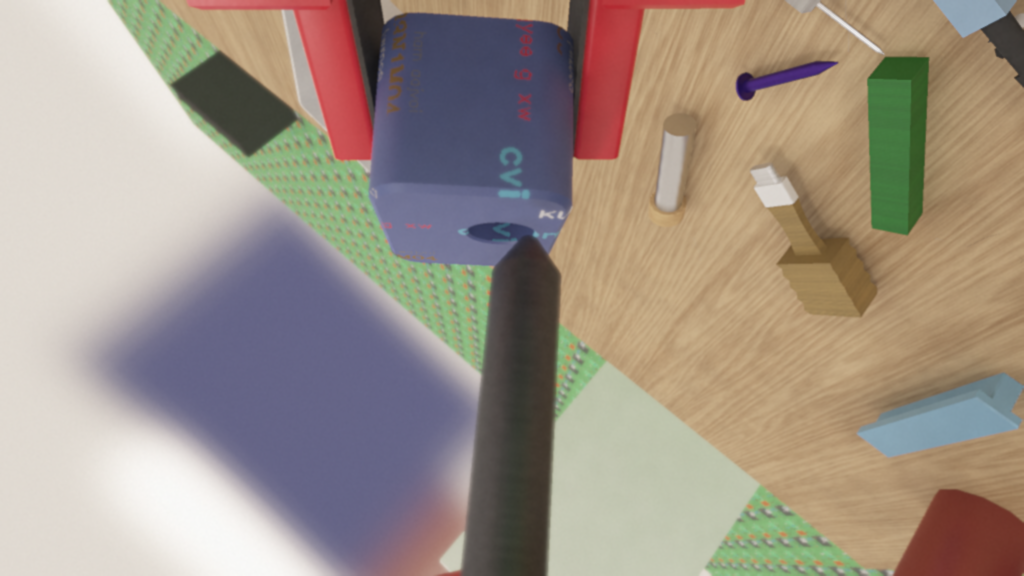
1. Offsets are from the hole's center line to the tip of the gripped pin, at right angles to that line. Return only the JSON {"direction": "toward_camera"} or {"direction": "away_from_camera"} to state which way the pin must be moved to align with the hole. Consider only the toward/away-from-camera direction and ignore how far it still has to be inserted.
{"direction": "away_from_camera"}

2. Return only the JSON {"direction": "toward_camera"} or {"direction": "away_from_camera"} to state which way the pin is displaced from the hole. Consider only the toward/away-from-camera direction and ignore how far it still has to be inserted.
{"direction": "toward_camera"}

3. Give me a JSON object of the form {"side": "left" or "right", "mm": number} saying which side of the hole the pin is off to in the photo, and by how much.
{"side": "right", "mm": 4.1}

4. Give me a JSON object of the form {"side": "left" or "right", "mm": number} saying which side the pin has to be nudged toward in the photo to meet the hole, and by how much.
{"side": "left", "mm": 4.1}

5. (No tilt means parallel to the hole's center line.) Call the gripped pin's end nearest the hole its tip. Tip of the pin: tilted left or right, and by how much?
Right by 2.9°

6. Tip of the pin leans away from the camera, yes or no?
Yes

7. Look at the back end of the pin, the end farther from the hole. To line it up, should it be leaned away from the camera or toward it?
Away
